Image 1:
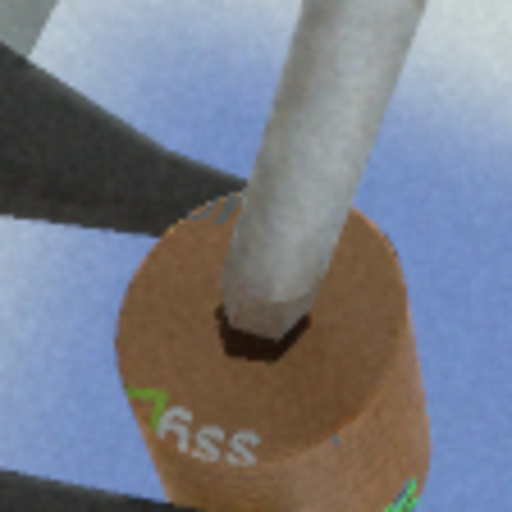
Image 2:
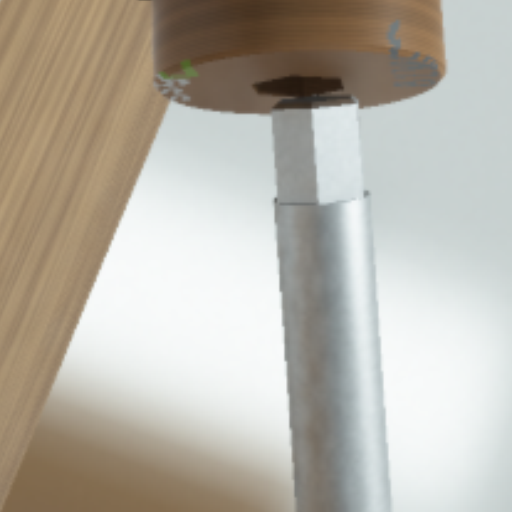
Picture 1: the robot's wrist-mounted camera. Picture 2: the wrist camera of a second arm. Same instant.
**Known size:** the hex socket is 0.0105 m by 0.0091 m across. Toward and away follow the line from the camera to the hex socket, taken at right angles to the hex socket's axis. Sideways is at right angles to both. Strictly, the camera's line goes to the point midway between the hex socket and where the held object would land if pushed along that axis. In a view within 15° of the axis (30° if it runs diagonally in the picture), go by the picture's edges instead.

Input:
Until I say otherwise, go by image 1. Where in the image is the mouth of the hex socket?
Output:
(262,317)

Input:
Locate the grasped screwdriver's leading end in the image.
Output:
(265,296)

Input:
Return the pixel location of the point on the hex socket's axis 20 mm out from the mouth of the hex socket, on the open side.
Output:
(234,217)

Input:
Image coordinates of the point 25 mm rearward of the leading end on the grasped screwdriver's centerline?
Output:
(304,181)

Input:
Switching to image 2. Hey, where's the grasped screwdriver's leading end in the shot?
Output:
(314,98)

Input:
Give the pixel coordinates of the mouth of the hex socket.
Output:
(298,87)

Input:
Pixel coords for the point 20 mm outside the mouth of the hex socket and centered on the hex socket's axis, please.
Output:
(306,286)

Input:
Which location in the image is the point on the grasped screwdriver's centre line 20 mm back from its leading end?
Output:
(328,293)

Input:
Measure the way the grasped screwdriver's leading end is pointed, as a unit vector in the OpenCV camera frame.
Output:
[-0.07, -1.00, -0.03]

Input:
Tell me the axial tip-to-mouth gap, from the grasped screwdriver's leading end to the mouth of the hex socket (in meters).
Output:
0.0014

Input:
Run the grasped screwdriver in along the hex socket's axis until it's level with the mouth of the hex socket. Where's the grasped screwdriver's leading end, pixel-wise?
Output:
(314,85)

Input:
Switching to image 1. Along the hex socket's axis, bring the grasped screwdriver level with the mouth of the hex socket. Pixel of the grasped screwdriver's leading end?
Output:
(266,302)

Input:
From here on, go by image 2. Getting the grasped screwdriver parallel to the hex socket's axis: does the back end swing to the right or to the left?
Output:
left

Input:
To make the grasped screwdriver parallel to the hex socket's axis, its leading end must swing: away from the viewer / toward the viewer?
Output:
away

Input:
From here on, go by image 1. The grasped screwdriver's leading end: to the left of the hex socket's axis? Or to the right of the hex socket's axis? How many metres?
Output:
0.0008 m right

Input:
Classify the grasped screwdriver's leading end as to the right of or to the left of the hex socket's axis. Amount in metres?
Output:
0.0008 m right
